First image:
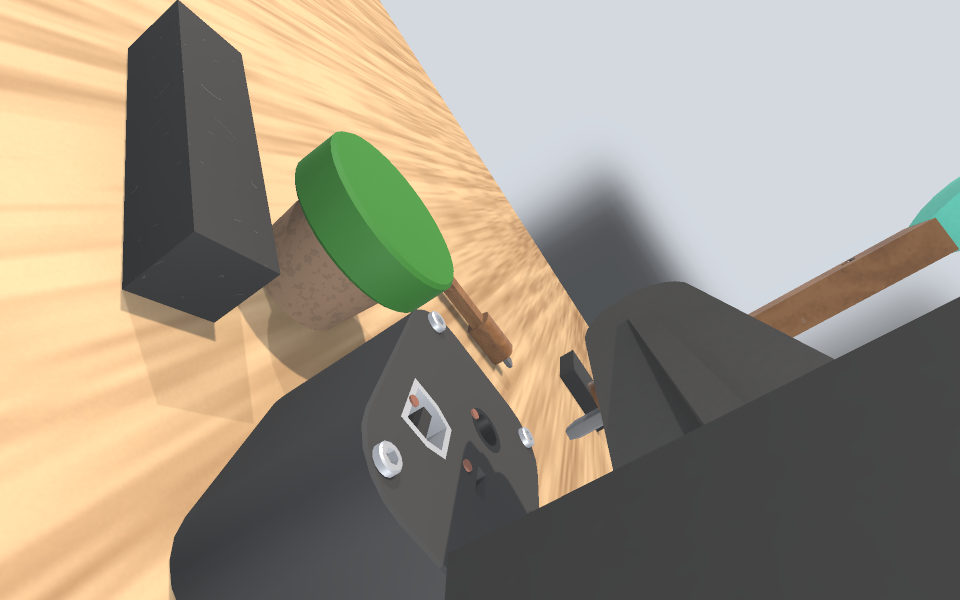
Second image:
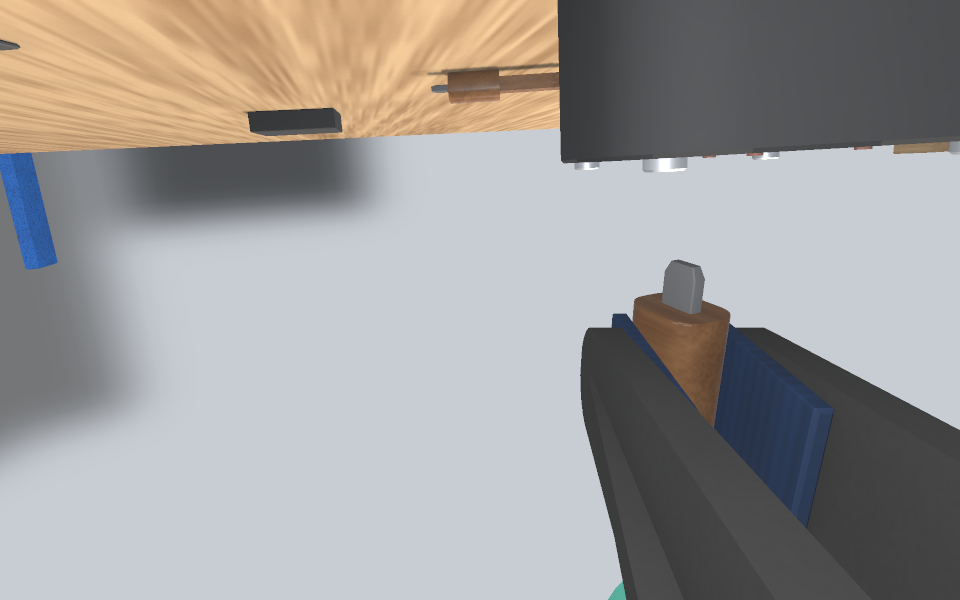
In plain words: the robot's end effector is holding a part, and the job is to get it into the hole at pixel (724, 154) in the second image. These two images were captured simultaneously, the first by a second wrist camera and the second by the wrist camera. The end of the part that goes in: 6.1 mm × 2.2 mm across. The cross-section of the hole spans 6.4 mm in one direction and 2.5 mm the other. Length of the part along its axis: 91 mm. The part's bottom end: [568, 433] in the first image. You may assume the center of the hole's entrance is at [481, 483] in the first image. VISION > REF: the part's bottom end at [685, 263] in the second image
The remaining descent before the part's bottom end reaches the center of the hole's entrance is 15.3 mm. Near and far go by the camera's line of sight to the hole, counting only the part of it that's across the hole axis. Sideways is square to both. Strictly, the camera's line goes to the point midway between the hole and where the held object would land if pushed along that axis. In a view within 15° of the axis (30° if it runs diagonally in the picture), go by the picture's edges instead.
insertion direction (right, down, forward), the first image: [-0.82, 0.52, 0.26]
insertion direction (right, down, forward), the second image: [-0.06, -0.97, -0.24]
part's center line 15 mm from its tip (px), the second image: [674, 355]
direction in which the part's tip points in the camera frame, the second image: [-0.01, -0.95, -0.33]
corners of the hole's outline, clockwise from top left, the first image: [478, 465], [486, 475], [484, 502], [475, 491]
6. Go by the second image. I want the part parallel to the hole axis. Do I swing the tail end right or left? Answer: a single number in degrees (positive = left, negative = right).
-5
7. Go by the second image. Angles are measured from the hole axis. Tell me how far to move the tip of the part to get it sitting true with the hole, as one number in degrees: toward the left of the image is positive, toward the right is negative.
5°
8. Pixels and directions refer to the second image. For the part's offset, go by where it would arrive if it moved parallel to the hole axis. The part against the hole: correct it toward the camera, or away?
toward the camera
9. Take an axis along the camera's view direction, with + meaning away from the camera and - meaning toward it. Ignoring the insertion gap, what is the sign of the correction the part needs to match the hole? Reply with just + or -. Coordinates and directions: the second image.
-
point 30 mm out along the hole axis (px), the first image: [647, 396]
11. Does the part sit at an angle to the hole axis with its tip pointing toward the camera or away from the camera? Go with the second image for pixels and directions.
toward
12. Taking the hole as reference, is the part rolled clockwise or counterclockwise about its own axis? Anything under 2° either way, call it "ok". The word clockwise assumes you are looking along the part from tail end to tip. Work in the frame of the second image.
clockwise
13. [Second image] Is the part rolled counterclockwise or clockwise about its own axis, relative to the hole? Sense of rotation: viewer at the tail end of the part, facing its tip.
clockwise
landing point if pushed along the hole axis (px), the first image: [492, 474]
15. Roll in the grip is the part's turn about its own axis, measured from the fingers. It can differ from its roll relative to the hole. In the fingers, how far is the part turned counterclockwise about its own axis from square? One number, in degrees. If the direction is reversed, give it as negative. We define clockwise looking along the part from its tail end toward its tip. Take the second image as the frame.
-26
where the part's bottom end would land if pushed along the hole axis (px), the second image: [689, 156]
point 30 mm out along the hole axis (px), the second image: [714, 368]
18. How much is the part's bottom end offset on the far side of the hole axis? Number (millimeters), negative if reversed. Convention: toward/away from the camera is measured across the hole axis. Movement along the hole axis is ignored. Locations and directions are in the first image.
5.8
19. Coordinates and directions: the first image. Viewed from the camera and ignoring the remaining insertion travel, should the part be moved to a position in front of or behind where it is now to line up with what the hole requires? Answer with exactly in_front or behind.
in_front
